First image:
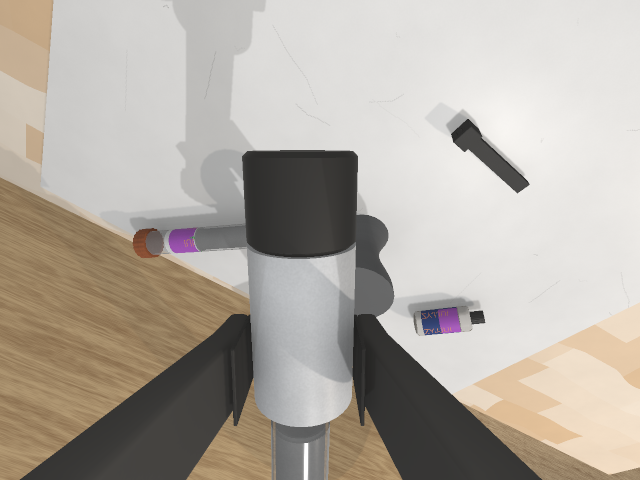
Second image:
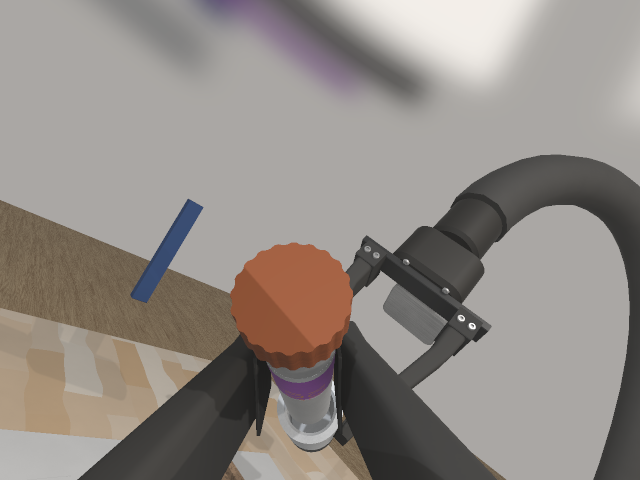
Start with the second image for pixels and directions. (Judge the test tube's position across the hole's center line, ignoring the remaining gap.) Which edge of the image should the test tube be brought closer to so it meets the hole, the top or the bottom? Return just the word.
bottom

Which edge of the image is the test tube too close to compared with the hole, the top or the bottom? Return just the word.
top

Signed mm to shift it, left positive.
-1 mm

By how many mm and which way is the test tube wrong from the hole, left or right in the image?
1 mm left
